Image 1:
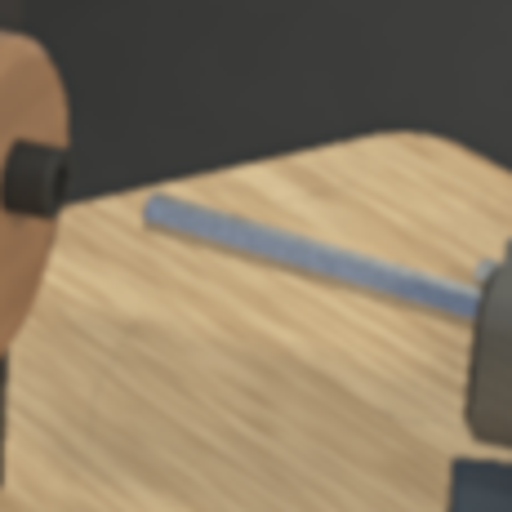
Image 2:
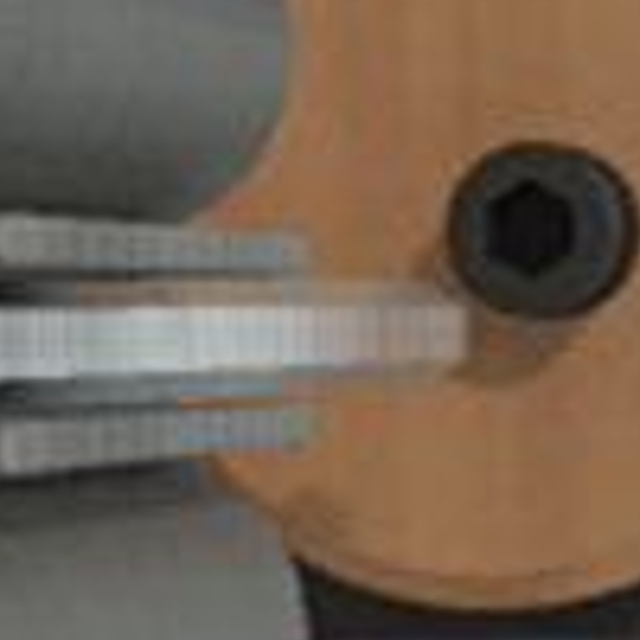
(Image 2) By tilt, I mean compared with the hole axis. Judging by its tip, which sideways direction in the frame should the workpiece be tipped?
Left
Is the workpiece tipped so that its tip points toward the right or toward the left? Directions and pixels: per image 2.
Its tip points toward the right.
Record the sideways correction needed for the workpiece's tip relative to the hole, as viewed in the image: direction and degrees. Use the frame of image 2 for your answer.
Left, 6.0°
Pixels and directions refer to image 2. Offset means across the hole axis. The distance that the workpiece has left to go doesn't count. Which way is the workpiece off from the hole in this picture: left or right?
left
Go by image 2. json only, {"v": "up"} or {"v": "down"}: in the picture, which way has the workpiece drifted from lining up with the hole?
{"v": "down"}
